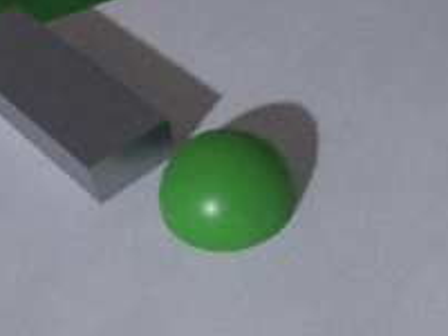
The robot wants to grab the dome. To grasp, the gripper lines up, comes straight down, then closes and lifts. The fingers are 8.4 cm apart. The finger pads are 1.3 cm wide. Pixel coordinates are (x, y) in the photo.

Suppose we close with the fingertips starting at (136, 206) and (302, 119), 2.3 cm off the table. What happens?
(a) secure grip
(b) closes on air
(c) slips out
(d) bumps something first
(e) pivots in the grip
c
